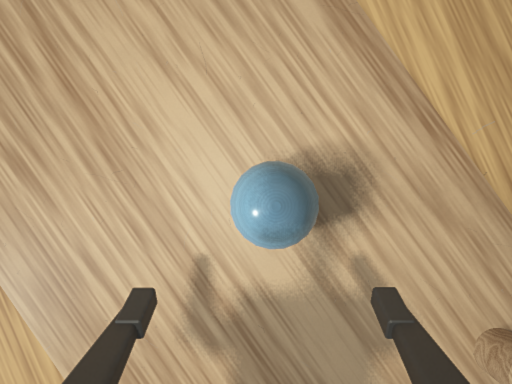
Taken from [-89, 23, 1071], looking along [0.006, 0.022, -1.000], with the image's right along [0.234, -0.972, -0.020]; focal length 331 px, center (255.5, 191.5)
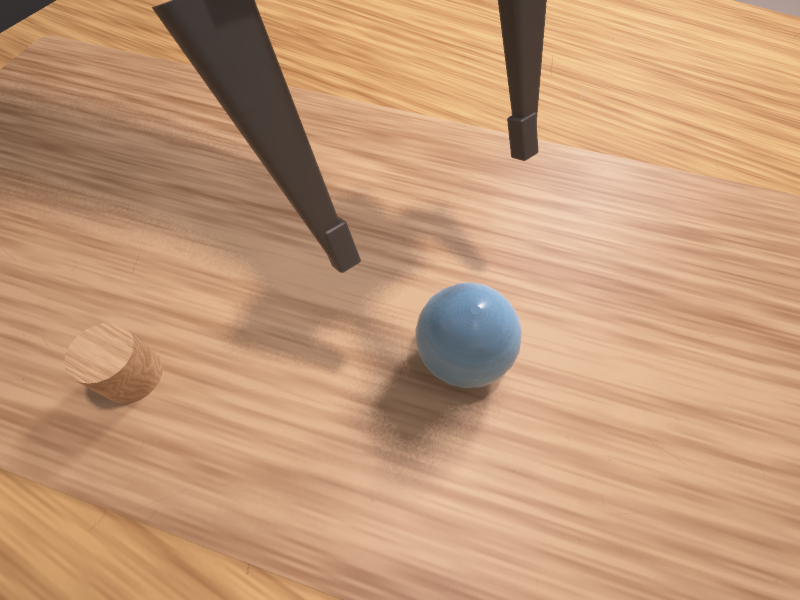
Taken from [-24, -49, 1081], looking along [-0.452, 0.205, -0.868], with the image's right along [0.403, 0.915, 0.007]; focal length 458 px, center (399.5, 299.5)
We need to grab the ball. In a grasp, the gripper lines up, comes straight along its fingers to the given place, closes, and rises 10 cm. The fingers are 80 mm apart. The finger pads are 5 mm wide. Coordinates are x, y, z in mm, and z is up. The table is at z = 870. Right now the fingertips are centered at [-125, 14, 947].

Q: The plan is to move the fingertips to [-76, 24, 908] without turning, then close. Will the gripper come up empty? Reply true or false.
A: true

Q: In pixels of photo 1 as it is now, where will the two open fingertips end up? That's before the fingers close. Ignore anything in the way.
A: [187, 169] and [349, 167]

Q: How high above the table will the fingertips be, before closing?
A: 38 mm
